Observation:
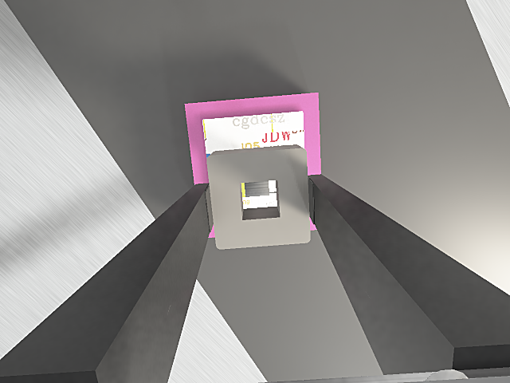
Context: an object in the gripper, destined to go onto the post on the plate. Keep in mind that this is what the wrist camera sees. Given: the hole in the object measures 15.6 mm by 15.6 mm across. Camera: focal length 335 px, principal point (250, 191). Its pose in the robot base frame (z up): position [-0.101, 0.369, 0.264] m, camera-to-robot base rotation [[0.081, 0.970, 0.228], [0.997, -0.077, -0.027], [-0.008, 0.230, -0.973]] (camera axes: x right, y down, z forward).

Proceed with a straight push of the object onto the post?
Yes. It's lined up and straight, so slide it straight on.
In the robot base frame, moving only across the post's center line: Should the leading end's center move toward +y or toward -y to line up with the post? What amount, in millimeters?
-y, 0.9 mm
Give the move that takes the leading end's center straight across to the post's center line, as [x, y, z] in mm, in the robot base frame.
[-1.0, -0.9, 0.0]
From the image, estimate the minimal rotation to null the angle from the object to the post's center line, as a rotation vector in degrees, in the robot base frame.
[0, 0, 0]
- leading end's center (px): (259, 191)
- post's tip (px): (256, 184)
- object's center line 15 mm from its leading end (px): (259, 198)
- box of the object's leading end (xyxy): [211, 143, 304, 235]
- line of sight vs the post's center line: 12.1 deg
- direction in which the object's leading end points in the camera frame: [0.00, -0.22, 0.98]
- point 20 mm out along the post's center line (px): (257, 194)
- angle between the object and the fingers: 2.7 deg
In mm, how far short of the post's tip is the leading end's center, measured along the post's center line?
Hard to tell when looking along the axis: probably 0 to 16 mm. A side view would help.
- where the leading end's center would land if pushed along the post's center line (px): (258, 186)
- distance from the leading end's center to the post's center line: 1.4 mm
